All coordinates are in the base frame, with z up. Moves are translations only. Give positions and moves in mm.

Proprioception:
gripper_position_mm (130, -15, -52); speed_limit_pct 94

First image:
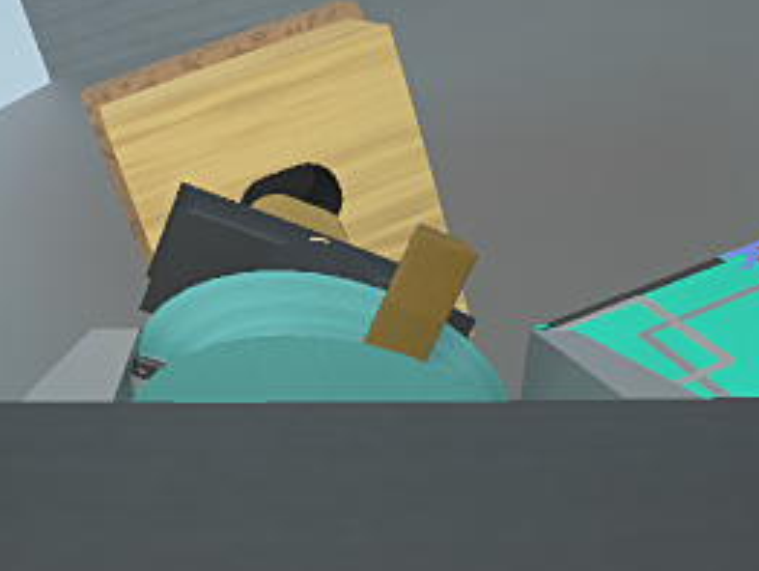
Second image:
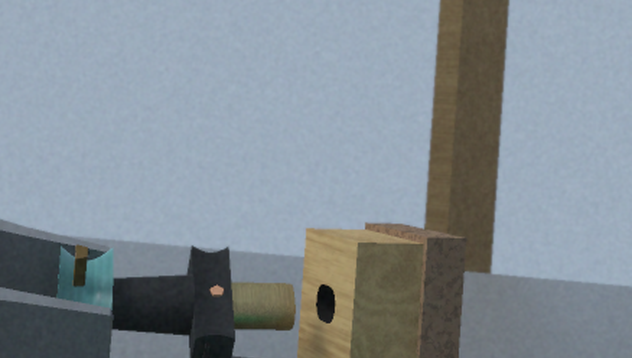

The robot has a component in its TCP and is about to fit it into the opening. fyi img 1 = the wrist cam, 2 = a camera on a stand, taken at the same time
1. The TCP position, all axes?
(130, -15, -52)
